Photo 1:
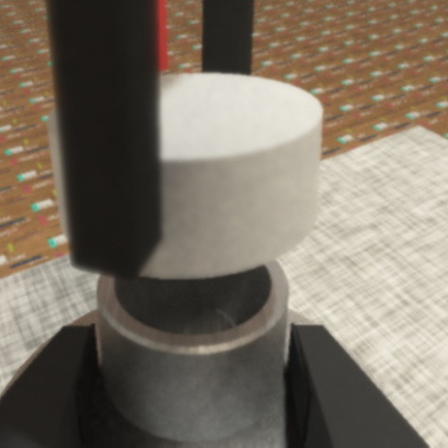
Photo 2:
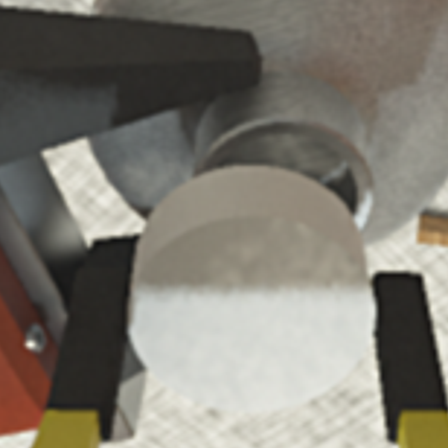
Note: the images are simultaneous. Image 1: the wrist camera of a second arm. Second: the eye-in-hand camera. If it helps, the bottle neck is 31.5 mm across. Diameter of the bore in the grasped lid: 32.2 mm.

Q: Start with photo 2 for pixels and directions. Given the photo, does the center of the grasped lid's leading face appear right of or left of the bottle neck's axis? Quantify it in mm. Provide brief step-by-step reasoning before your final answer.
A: Leading end at (251, 264), bottle neck at (283, 200)
Gap along the axis ≈ 17.1 mm
Pushed straight on, it lands at (252, 205)
Its miss has a component of 31.0 px left
Scale that way ≈ 5.84 px/mm
Offset = 31.0 / 5.84 = 5.3 mm
Final answer: left, 5.3 mm
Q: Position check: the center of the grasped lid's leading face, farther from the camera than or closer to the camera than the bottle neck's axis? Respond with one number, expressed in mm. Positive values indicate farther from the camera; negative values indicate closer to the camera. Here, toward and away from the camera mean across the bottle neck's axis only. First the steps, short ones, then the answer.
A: Photo 2: leading end at (251, 264), bottle neck at (283, 200)
Photo 1: leading end at (188, 203), bottle neck at (192, 277)
Let g be the gap along the axis, d the offset away from photo 2's camera, and s the offset to the right in photo 2
s ≈ -5.3 mm
In photo 2 it looks 10.0 mm out along the axis: 0.54 g + 0.84 d + 0.02 s = 10.0
In photo 1 it looks 10.3 mm out along the axis: 0.8 g - 0.17 d + 0.58 s = 10.3
Solving: g = 17.0 mm, d = 1.1 mm
Final answer: 1.1
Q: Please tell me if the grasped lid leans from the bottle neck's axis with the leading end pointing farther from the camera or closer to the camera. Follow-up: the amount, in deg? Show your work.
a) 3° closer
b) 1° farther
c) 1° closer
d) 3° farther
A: If it were straight, the grasped lid would be seen about 37° from end-on
It's seen about 34° from end-on
Its back end leans 37 - 34 = 3° closer to the camera, so its leading end points farther from the camera
Final answer: d
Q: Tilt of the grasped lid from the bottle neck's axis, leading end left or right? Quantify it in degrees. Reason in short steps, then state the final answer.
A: Leading end at (251, 264)
10 mm back along its center line: (252, 301)
If it were straight, that would be at (251, 303)
The difference has a component of 1.1 px right
At about 6.66 px/mm, that's 1.1 / 6.66 = 0.2 mm
Its back end leans asin(0.2 / 10) = 1° that way, so its leading end points left
Final answer: left, 1°
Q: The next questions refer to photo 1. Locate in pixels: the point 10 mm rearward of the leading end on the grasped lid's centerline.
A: (185, 138)
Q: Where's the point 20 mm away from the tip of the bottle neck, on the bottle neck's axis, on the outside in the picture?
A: (192, 168)
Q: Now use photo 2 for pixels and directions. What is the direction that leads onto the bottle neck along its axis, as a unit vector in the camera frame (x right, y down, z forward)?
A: [-0.05, -0.59, 0.81]
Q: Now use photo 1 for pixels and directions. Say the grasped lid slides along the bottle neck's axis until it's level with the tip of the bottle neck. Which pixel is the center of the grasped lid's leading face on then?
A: (189, 299)
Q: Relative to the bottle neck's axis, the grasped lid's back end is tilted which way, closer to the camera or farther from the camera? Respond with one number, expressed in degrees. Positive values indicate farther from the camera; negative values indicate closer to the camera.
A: 1
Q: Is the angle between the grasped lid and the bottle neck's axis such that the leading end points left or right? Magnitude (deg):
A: right, 2°
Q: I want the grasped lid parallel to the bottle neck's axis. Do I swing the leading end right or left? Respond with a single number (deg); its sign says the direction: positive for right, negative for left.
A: -2
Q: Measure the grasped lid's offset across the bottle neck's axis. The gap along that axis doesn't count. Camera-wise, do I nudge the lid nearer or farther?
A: farther
